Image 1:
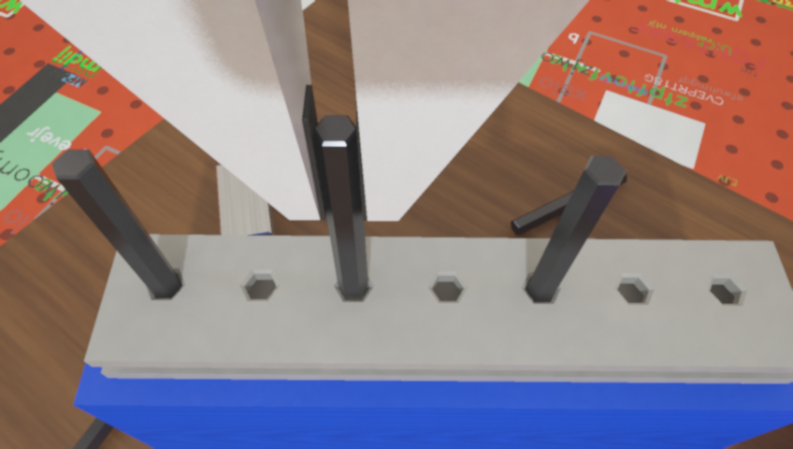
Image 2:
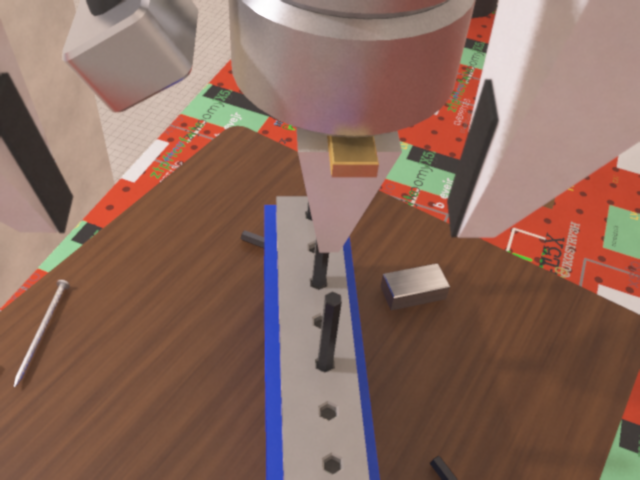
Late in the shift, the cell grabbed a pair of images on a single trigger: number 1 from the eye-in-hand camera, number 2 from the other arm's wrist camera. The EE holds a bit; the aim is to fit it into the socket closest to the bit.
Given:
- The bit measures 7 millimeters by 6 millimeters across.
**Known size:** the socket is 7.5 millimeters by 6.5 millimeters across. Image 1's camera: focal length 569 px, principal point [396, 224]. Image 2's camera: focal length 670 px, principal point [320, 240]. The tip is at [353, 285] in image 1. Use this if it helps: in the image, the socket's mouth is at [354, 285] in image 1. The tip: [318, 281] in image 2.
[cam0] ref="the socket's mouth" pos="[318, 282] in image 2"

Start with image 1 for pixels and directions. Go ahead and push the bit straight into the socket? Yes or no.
Yes. It's lined up and straight, so push it straight in.
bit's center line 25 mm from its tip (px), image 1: [346, 228]
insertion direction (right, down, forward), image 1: [-0.01, 0.52, 0.85]
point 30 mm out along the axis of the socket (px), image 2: [322, 238]
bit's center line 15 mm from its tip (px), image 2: [320, 260]
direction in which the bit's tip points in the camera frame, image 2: [-0.07, 0.67, 0.74]
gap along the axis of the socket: 0.2 mm
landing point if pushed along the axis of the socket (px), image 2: [318, 282]
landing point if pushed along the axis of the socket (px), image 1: [353, 285]

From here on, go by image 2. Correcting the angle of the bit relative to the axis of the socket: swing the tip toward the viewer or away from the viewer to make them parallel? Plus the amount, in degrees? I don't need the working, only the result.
0°

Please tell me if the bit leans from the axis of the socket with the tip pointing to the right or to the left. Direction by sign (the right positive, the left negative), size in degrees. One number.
0
